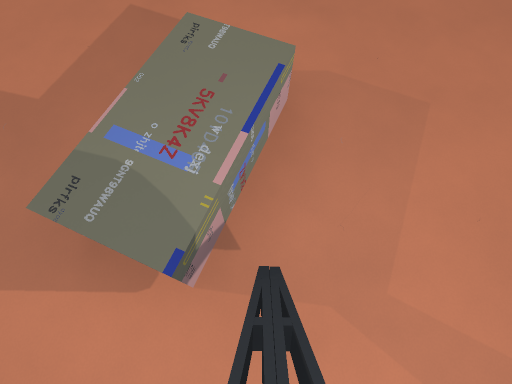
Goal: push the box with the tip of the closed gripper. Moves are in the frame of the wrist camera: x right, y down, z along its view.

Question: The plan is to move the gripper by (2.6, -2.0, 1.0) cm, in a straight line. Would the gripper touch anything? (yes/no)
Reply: no

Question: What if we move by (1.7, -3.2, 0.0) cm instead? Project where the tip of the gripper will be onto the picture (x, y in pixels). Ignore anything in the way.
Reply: (312, 194)

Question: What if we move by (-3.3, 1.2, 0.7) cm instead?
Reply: (191, 299)

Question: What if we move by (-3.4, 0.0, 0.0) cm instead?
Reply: (184, 275)

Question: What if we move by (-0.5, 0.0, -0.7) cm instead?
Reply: (256, 281)
